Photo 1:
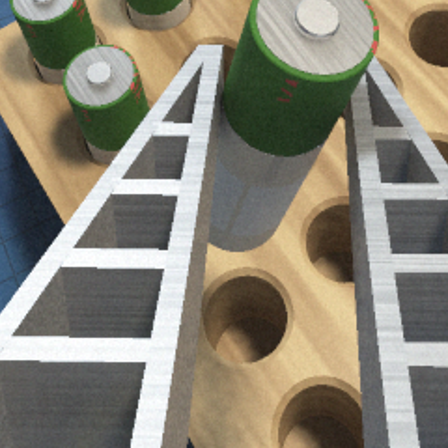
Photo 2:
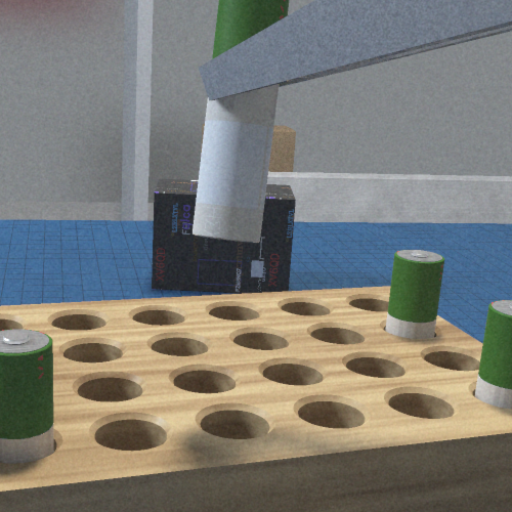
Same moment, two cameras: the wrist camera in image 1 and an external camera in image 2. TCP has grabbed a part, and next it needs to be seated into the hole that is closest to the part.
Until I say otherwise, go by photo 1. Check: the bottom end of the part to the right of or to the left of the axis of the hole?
Right
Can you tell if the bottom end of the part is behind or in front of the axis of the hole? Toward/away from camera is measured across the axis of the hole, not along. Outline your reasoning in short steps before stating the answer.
Photo 1: tip at (235, 205), hole at (245, 316)
Photo 2: tip at (225, 238), hole at (235, 420)
Let g be the gap along the axis, d the offset away from photo 1's camera, and s the offset to the right in photo 1
s ≈ 1.9 mm
In photo 1 it looks 19.7 mm out along the axis: 0.27 g + 0.96 d - 0.01 s = 19.7
In photo 2 it looks 48.0 mm out along the axis: 0.9 g + 0.03 d + 0.44 s = 48.0
Solving: g = 52.2 mm, d = 5.9 mm
Answer: Behind
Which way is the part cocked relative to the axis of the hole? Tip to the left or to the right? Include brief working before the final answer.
Tip at (235, 205)
50 mm back along its center line: (291, 76)
If it were straight, that would be at (214, 73)
The difference has a component of 75.3 px to the right
At about 6.74 px/mm, that's 75.3 / 6.74 = 11.2 mm
Its rear end leans asin(11.2 / 50) = 13° that way, so its tip points to the left
Answer: Left
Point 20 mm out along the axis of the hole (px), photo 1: (240, 289)
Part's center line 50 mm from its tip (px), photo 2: (248, 49)
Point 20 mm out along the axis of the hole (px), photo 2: (239, 355)
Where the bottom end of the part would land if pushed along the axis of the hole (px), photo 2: (216, 415)
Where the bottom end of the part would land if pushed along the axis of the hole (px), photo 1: (248, 290)
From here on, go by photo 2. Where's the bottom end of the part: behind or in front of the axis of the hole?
Behind
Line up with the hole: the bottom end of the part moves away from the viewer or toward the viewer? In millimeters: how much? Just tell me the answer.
Toward, 2.4 mm
